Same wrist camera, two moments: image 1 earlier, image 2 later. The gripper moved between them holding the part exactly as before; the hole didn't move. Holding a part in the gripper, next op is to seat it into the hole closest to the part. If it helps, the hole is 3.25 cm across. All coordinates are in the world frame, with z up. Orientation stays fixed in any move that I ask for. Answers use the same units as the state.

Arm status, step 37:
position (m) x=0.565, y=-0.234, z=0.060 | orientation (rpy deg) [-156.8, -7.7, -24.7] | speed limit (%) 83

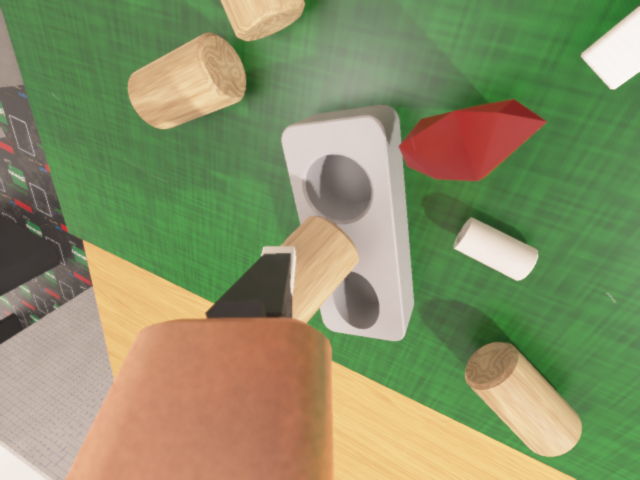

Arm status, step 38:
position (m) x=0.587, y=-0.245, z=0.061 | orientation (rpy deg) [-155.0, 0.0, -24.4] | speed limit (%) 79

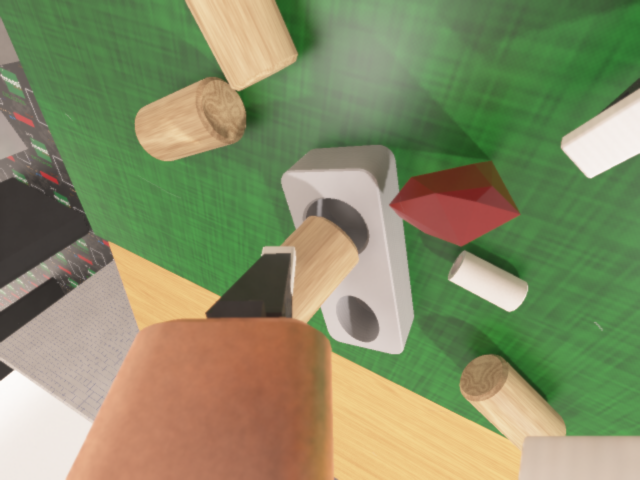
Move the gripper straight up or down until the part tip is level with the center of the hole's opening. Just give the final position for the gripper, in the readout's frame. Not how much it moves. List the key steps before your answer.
Now at x=0.587, y=-0.245, z=0.061
Move by x=0.000, y=0.000, z=-0.006
x: 0.587 + 0.000 = 0.587
y: -0.245 + 0.000 = -0.245
z: 0.061 - 0.006 = 0.055
=> x=0.587, y=-0.245, z=0.055
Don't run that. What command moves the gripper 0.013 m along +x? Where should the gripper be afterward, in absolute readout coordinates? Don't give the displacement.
x=0.600, y=-0.245, z=0.061
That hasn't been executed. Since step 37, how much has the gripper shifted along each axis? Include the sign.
x=0.022, y=-0.011, z=0.001
